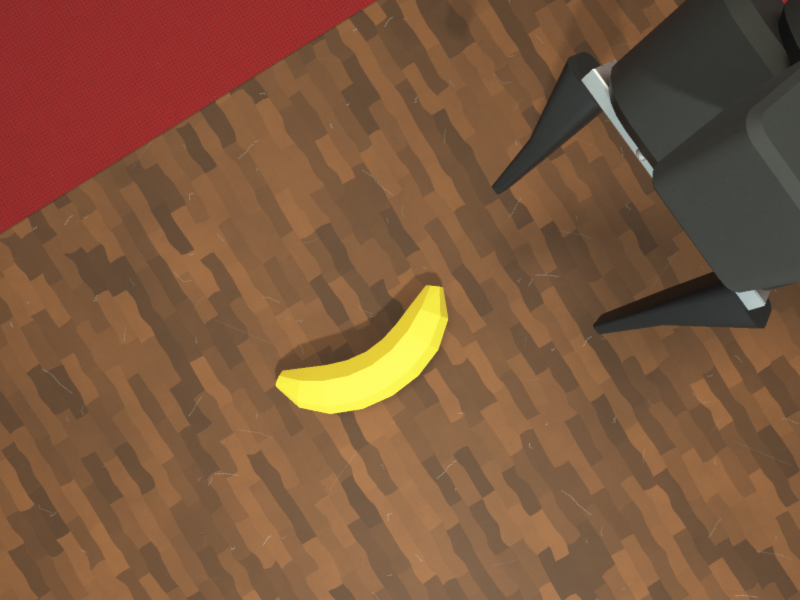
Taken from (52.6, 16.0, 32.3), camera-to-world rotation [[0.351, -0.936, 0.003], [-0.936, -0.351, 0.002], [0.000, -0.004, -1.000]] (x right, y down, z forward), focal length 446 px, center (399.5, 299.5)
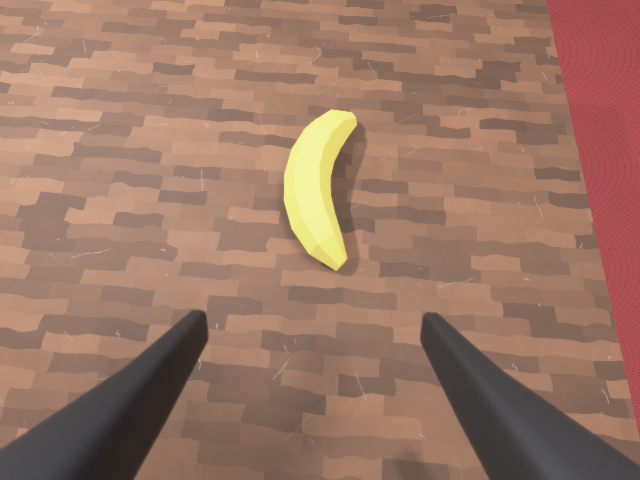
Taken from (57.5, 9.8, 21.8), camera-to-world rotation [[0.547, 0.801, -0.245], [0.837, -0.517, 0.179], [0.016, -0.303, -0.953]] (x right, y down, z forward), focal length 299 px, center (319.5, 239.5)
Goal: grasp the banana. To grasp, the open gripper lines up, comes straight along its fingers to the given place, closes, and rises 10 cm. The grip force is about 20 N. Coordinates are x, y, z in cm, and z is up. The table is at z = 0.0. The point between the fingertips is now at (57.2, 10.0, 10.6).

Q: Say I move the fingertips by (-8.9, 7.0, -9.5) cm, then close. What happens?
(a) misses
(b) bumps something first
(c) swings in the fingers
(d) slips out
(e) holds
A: e
